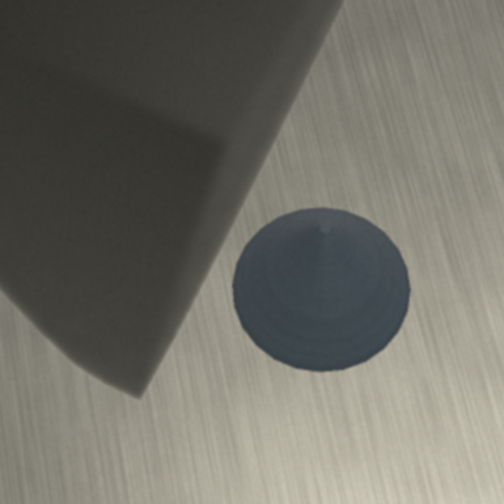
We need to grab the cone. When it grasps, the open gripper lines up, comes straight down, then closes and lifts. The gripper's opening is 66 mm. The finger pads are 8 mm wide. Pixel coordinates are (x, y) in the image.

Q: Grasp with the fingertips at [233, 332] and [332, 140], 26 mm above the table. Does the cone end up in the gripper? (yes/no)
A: no
